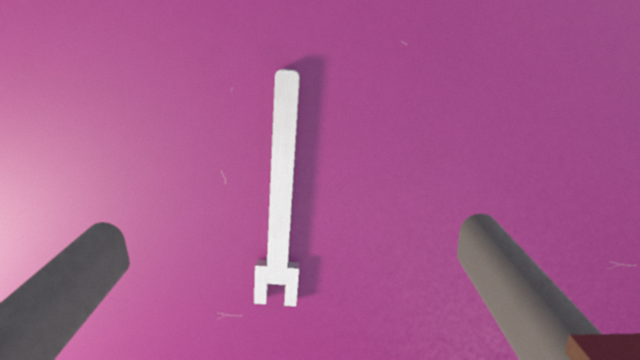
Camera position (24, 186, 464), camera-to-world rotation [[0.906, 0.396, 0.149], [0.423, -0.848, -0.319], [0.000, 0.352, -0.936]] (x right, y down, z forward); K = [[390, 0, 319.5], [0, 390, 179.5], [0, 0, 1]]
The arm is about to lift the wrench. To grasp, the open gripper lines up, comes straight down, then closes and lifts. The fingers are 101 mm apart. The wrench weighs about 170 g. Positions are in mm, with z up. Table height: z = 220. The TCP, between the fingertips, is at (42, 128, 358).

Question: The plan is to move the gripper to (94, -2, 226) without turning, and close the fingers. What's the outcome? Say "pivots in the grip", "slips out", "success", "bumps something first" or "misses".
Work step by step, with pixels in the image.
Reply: Open fingertips: (232, 319) and (366, 316)
Their height above the table: 6 mm
Way in: clear.
Between the pads: nothing. They close 3 mm to the side of it.
Answer: misses

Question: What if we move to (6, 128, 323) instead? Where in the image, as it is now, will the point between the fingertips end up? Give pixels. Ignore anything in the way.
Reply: (212, 161)

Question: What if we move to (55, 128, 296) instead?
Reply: (328, 186)

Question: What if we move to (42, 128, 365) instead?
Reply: (290, 255)

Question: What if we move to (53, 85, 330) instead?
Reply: (280, 302)
